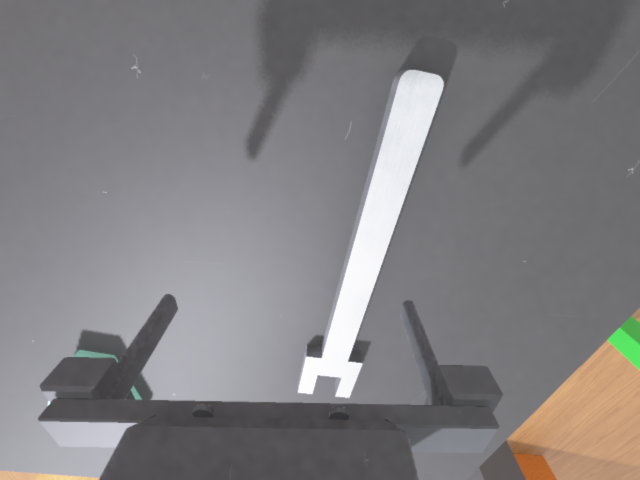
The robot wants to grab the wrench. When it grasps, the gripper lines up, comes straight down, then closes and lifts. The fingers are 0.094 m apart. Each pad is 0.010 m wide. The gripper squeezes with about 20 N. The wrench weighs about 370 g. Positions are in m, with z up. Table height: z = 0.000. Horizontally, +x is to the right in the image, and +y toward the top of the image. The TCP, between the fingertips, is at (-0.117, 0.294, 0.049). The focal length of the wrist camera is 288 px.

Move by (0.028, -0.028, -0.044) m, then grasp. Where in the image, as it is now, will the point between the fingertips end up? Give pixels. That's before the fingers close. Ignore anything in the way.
(344, 288)

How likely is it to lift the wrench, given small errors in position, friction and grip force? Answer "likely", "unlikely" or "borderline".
likely
